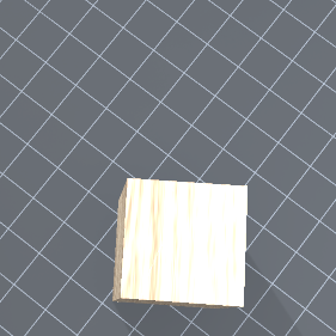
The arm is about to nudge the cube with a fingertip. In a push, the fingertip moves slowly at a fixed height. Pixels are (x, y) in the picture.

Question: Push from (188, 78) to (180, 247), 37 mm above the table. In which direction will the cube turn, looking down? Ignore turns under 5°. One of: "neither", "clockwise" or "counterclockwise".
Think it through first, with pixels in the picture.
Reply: In the picture, it goes mostly down.
The center of mass is at (174, 248). Projected to the push's height, it's at (180, 244).
The push's line passes through the center of mass.
Pushing down, through the center of mass, slides it with almost no turn.
Answer: neither
